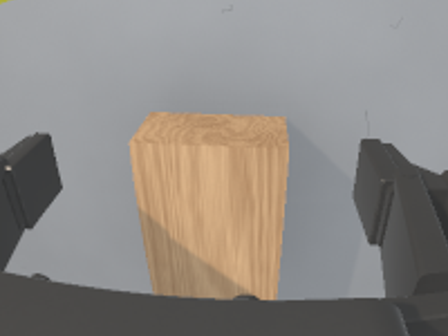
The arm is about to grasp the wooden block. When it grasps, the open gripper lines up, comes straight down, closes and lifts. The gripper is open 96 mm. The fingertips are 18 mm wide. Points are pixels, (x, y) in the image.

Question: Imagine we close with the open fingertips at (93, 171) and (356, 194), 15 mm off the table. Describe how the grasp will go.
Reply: It's held firmly, and lifts cleanly.
